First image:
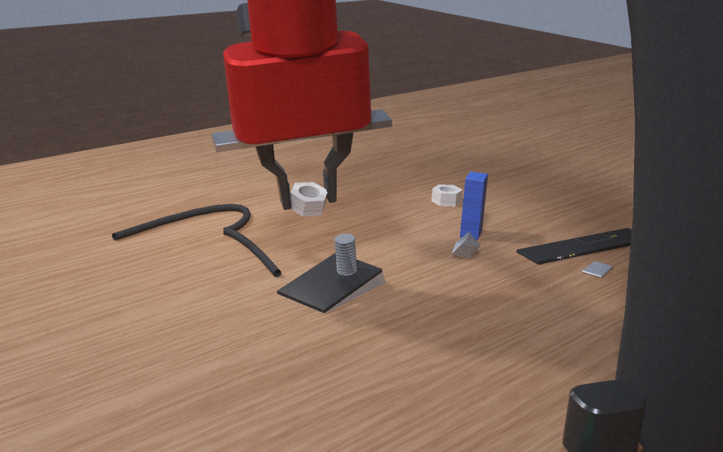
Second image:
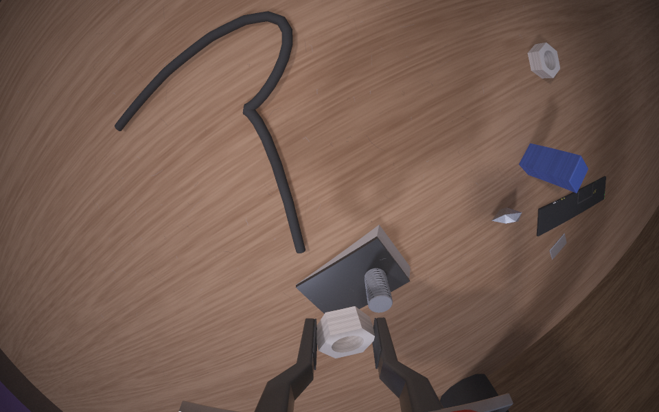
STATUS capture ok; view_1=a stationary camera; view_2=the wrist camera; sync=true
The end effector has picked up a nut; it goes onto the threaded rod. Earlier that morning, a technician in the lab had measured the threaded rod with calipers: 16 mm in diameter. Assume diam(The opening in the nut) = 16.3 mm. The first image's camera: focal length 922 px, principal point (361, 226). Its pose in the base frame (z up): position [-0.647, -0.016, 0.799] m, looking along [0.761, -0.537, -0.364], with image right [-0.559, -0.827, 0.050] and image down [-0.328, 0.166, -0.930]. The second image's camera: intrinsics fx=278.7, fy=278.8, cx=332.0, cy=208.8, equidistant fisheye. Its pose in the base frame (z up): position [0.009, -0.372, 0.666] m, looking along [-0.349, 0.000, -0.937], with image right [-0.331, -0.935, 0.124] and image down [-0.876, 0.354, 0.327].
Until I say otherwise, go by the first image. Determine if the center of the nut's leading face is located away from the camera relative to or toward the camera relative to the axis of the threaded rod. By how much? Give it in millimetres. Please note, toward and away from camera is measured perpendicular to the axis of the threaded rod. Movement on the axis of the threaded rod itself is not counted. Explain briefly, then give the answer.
The first image: leading end at (306, 206), threaded rod at (344, 238)
The second image: leading end at (342, 322), threaded rod at (380, 304)
Let g be the gap along the axis, d the offset away from the first image's camera, and s the offset to the right in the first image
s ≈ -26.8 mm
In the first image it looks 25.4 mm out along the axis: 0.87 g + 0.48 d + 0.01 s = 25.4
In the second image it looks 5.7 mm out along the axis: 0.71 g - 0.64 d + 0.3 s = 5.7
Solving: g = 25.6 mm, d = 7.0 mm
Final answer: Away, 7.0 mm

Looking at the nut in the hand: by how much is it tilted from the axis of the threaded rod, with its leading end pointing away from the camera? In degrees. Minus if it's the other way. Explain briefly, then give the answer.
Leading end at (306, 206)
10 mm back along its center line: (308, 195)
If it were straight, that would be at (305, 194)
The difference has a component of 0.6 px toward the camera
At about 0.59 px/mm, that's 0.6 / 0.59 = 1.0 mm
Its back end leans asin(1.0 / 10) = 6° that way, so its leading end points away from the camera
Final answer: 6

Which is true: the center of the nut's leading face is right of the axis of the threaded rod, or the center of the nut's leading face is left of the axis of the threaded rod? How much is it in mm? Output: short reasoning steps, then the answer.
Leading end at (306, 206), threaded rod at (344, 238)
Gap along the axis ≈ 25.5 mm
Pushed straight on, it lands at (309, 236)
Its miss has a component of 35.3 px left
Scale that way ≈ 1.32 px/mm
Offset = 35.3 / 1.32 = 26.7 mm
Final answer: Left, 26.7 mm

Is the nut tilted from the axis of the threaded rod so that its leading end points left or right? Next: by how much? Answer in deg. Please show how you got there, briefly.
Leading end at (306, 206)
10 mm back along its center line: (308, 195)
If it were straight, that would be at (305, 194)
The difference has a component of 2.9 px right
At about 1.34 px/mm, that's 2.9 / 1.34 = 2.2 mm
Its back end leans asin(2.2 / 10) = 13° that way, so its leading end points left
Final answer: Left, 13°
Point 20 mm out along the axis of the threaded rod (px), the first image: (343, 214)
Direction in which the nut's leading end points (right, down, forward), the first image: [-0.17, 0.82, 0.54]
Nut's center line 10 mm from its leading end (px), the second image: (346, 338)
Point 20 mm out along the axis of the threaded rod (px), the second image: (385, 328)
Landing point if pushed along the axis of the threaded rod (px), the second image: (340, 291)
